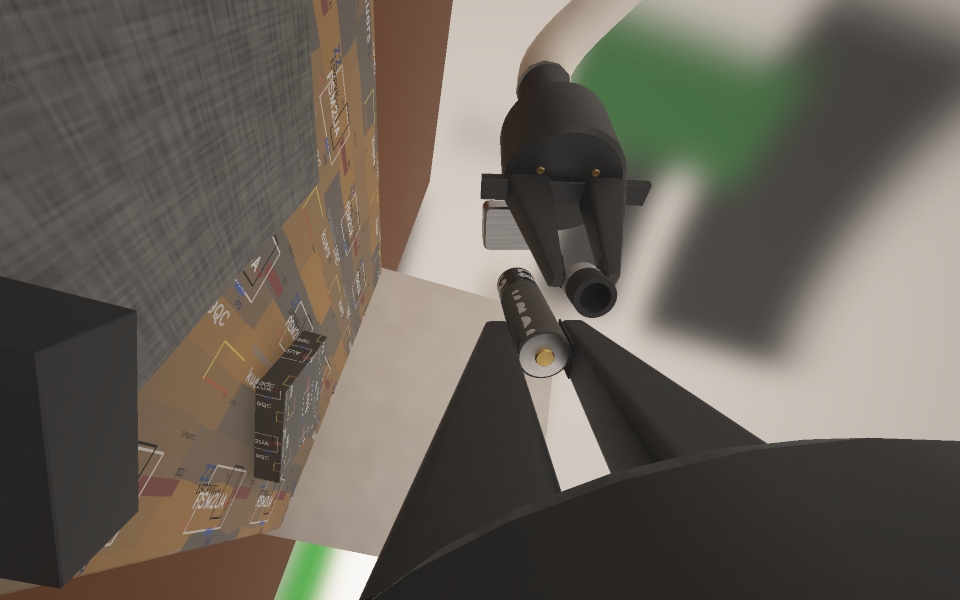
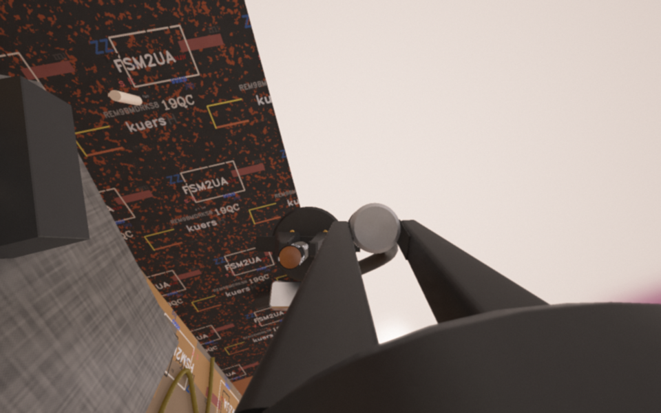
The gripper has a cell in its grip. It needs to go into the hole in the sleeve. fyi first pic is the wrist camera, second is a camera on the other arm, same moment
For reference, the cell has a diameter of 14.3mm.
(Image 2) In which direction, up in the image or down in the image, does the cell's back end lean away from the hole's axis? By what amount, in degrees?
0 degrees
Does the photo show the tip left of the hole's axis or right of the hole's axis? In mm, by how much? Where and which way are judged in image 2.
Left, 42 mm
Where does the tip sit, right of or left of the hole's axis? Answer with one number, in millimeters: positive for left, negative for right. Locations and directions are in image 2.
42
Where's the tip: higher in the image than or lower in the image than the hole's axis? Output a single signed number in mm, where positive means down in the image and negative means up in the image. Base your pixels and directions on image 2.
17
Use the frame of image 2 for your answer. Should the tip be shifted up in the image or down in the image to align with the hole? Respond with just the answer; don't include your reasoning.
Up
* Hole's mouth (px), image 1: [595, 298]
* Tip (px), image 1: [515, 285]
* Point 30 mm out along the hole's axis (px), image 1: [621, 328]
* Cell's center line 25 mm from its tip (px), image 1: [527, 313]
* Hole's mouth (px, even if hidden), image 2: [367, 228]
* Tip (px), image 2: [290, 257]
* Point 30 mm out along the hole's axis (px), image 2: [361, 228]
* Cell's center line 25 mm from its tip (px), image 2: [296, 253]
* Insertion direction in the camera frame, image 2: [0.00, -0.09, -1.00]
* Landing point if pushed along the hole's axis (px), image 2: [281, 262]
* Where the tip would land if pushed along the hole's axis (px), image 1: [507, 263]
